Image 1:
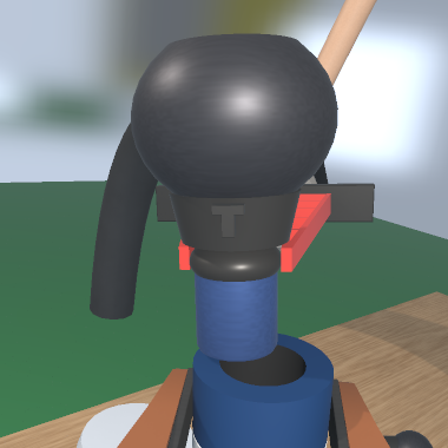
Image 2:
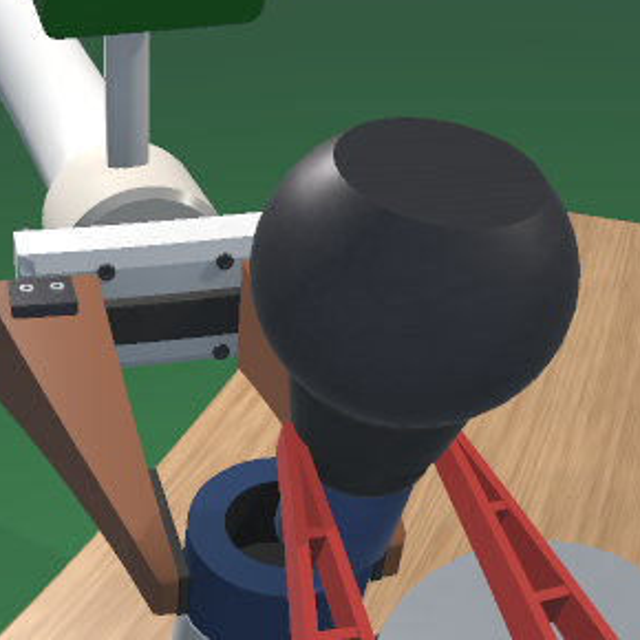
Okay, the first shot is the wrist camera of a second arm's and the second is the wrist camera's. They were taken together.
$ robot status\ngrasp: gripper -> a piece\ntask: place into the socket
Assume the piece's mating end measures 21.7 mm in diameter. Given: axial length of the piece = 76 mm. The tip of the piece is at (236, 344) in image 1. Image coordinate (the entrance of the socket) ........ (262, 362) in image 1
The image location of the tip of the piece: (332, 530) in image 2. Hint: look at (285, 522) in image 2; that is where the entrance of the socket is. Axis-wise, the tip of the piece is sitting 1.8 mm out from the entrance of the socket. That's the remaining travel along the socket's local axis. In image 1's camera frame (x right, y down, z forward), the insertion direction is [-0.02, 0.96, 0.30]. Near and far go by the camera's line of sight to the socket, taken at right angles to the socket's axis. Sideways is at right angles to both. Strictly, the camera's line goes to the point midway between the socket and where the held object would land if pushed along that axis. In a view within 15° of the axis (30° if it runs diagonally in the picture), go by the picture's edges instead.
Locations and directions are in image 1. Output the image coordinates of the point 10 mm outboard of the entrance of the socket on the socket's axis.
(264, 327)
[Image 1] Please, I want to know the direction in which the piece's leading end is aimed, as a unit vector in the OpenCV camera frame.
[0.03, 0.97, 0.23]
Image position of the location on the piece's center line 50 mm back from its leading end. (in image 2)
(402, 317)
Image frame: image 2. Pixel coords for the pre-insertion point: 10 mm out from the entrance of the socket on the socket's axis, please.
(292, 485)
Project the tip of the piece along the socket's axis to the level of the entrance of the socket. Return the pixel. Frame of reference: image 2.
(330, 536)
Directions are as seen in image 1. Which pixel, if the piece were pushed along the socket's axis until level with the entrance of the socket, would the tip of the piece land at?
(236, 350)
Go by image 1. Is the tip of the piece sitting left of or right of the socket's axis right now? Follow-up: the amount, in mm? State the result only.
Left, 7 mm
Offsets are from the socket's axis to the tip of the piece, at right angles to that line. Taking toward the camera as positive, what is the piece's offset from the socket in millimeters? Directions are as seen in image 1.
-6 mm
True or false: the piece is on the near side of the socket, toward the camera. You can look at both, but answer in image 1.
False
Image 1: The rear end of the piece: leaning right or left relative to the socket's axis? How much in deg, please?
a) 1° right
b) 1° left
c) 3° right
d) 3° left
d
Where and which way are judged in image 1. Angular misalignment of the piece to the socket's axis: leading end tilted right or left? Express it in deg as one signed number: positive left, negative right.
-3
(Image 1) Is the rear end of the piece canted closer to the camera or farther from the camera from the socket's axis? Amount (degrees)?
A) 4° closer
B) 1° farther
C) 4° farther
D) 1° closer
C
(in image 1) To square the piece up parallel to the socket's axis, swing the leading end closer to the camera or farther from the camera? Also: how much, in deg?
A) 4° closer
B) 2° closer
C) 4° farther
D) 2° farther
C
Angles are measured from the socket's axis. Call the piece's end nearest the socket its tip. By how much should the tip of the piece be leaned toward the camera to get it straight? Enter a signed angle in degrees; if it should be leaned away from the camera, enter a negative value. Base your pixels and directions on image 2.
2°
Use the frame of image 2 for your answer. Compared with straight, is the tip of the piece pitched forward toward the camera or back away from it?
The tip is pitched back away from the camera.
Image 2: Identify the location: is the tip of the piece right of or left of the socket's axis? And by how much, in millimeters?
Right, 9 mm
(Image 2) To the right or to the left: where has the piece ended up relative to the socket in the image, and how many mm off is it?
To the right, 9 mm
